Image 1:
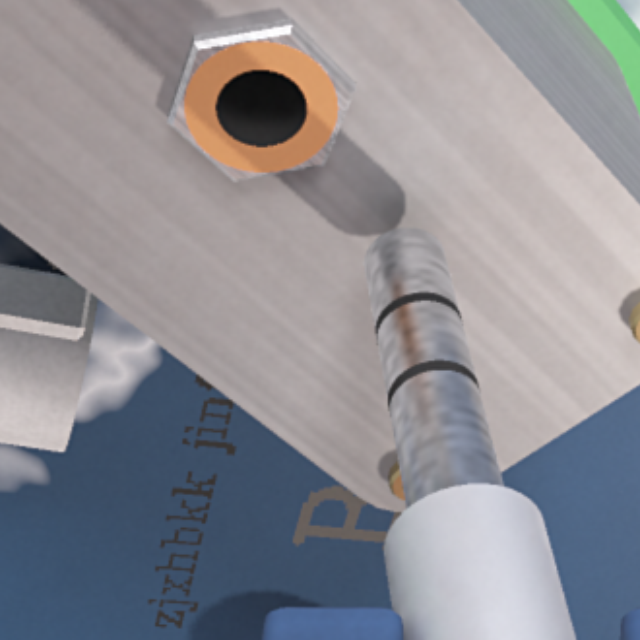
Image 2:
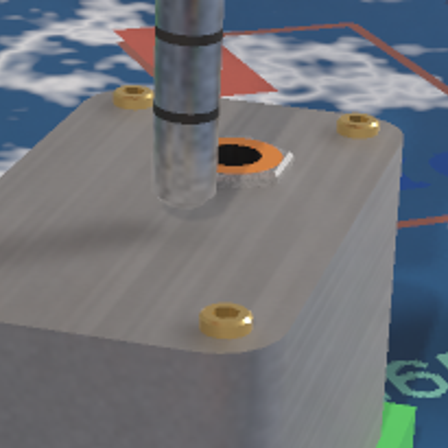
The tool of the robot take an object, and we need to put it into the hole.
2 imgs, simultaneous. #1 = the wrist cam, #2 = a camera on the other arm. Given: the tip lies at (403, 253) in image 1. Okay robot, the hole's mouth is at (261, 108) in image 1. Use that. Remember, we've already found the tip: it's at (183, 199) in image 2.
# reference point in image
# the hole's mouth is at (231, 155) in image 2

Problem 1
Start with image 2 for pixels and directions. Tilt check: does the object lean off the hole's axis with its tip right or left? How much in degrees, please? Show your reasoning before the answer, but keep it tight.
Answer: Tip at (183, 199)
10 mm back along its center line: (186, 101)
If it were straight, that would be at (184, 100)
The difference has a component of 2.7 px right
At about 10.46 px/mm, that's 2.7 / 10.46 = 0.3 mm
Its back end leans asin(0.3 / 10) = 2° that way, so its tip points left
Answer: left, 2°

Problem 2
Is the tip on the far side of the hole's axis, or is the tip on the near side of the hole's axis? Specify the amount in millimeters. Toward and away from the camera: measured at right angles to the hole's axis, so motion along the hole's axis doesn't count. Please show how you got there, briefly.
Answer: Image 2: tip at (183, 199), hole at (231, 155)
Image 1: tip at (403, 253), hole at (261, 108)
Let g be the gap along the axis, d the offset away from image 2's camera, and s the offset to the right in image 2
s ≈ -4.9 mm
In image 2 it looks -4.4 mm out along the axis: 0.94 g + 0.35 d = -4.4
In image 1 it looks 10.8 mm across the axis (right is positive): -0.85 d + 0.53 s = 10.8
Solving: g = 1.2 mm, d = -15.8 mm
Answer: near side, 15.8 mm

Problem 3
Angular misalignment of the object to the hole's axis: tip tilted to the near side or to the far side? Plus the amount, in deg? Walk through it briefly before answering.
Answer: Tip at (183, 199)
10 mm back along its center line: (186, 101)
If it were straight, that would be at (184, 100)
The difference has a component of 1.3 px to the near side
At about 3.44 px/mm, that's 1.3 / 3.44 = 0.4 mm
Its back end leans asin(0.4 / 10) = 2° that way, so its tip points to the far side
Answer: far side, 2°

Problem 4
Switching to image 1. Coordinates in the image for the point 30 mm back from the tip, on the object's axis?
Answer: (465, 541)

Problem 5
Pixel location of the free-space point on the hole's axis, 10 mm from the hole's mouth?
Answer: (262, 186)

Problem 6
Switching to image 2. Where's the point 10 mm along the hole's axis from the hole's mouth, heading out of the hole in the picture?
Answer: (233, 62)

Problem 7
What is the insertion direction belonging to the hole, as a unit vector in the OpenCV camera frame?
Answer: [-0.05, 0.83, 0.55]

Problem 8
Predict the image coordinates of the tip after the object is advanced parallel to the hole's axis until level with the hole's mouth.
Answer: (183, 210)

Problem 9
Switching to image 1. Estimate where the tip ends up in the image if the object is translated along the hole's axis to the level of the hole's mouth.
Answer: (401, 244)

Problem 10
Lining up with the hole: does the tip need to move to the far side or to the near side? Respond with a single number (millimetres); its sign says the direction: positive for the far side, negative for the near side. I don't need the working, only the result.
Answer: -13.3

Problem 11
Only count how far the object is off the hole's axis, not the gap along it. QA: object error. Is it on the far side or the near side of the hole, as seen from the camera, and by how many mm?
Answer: Far side, 13.3 mm
